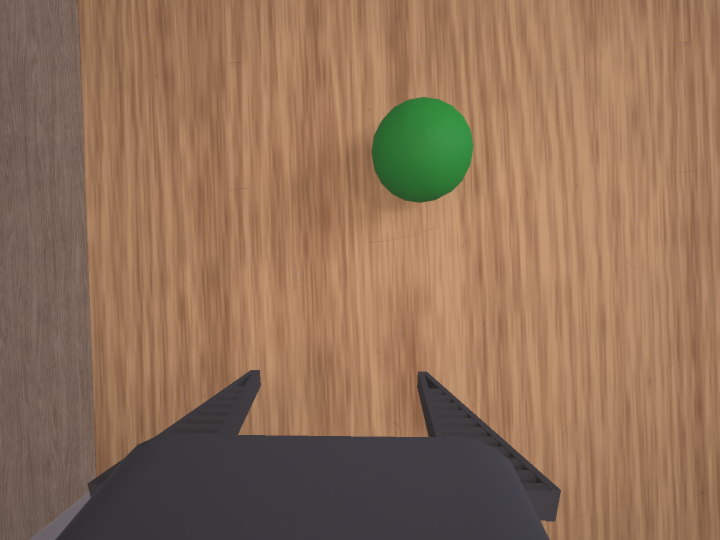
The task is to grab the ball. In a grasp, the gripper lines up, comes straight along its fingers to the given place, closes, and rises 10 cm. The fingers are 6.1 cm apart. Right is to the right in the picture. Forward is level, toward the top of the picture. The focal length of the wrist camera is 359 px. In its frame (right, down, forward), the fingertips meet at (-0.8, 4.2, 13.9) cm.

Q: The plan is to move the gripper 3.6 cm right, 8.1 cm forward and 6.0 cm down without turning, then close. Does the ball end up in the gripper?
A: No.

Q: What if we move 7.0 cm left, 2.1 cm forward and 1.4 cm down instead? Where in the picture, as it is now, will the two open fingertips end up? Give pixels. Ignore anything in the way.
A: (109, 317) and (250, 318)

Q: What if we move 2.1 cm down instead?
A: (274, 363) and (410, 364)

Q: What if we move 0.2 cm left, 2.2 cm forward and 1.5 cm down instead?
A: (264, 316) and (406, 317)

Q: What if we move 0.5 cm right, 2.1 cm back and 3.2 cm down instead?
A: (291, 402) and (419, 403)
